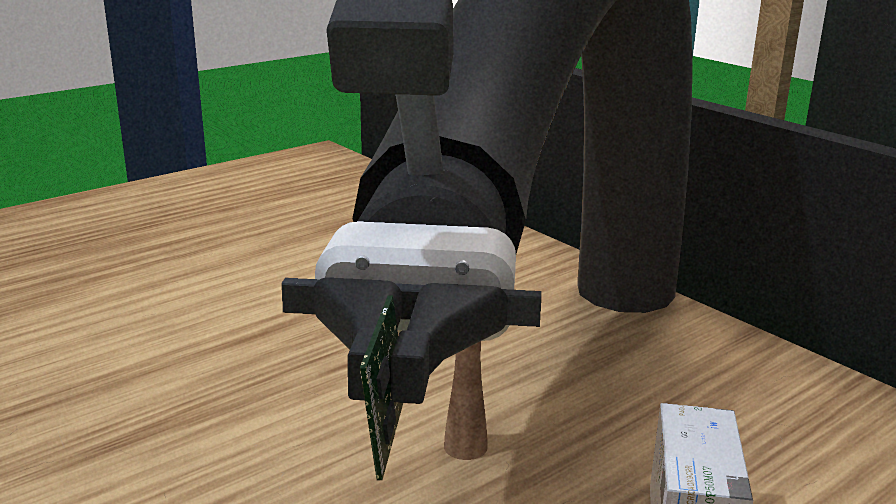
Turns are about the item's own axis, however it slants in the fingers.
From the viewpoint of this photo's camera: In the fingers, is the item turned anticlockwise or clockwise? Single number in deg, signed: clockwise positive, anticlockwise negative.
-7

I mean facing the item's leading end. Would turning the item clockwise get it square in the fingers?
Yes

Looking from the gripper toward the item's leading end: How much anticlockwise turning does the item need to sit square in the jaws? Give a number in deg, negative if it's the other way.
7

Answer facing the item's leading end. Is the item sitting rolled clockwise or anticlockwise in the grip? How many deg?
Anticlockwise, 7 degrees
